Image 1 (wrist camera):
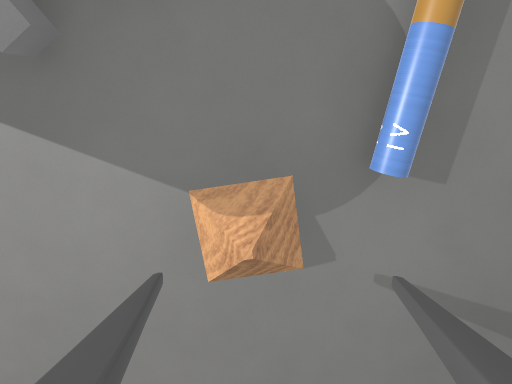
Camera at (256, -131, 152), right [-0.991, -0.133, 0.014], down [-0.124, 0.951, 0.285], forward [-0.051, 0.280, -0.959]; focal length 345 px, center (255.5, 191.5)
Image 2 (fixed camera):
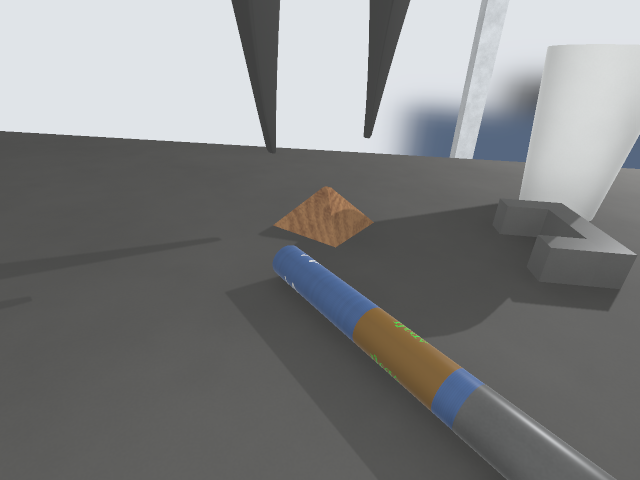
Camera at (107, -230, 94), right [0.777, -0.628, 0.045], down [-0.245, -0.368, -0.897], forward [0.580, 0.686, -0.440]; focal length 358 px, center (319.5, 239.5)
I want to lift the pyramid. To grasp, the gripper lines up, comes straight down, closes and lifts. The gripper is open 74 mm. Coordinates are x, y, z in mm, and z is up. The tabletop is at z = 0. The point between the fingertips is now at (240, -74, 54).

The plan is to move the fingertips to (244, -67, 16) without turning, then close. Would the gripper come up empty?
Yes
